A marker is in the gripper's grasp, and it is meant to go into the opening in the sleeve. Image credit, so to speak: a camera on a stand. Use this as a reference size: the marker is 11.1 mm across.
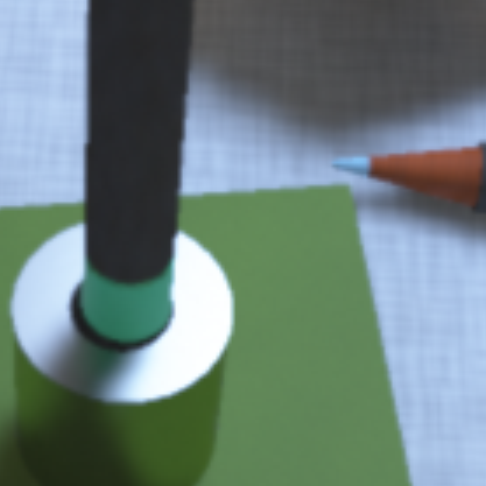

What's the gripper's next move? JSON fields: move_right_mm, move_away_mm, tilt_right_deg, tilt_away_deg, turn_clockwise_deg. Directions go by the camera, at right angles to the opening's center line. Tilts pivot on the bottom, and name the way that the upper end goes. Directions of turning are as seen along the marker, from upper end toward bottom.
{"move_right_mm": -0.7, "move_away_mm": 0.1, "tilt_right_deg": 0, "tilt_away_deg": 0, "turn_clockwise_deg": 0}
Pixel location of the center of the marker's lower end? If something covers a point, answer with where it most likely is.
[127, 307]
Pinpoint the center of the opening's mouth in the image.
[121, 307]
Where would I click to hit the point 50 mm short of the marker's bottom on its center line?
[138, 45]
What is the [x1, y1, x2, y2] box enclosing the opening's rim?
[68, 263, 175, 352]
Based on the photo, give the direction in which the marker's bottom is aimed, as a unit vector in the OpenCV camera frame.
[0.00, 0.59, 0.81]
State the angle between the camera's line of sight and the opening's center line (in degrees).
34 degrees
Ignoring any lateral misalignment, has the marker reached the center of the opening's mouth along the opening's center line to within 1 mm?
yes
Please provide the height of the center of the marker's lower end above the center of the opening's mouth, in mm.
0 mm
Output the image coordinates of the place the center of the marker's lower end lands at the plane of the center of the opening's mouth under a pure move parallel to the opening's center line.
[127, 308]
